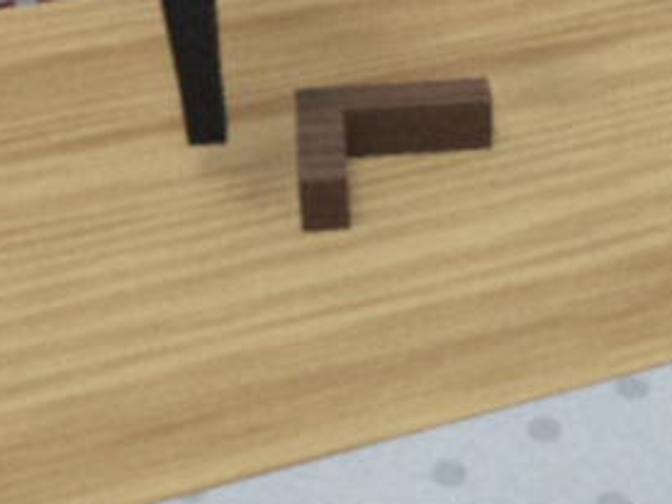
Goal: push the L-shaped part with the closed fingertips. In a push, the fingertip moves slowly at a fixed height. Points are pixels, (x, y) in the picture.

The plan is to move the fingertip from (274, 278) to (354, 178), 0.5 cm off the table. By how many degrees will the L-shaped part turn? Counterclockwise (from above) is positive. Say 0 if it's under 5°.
0
